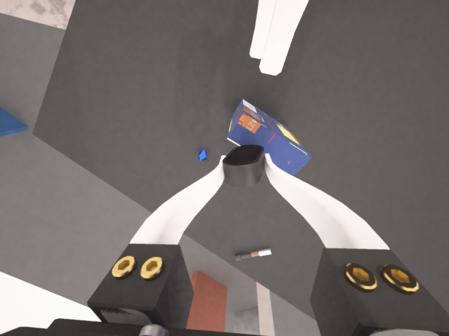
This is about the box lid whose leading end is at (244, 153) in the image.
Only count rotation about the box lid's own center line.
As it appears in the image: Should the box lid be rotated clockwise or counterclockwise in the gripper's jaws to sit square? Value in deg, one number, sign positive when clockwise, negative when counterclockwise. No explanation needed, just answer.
-16
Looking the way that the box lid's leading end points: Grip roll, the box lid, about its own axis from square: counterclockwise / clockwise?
counterclockwise
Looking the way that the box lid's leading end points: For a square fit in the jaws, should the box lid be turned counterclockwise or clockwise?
clockwise
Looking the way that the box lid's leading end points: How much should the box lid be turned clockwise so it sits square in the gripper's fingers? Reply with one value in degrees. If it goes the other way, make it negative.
16
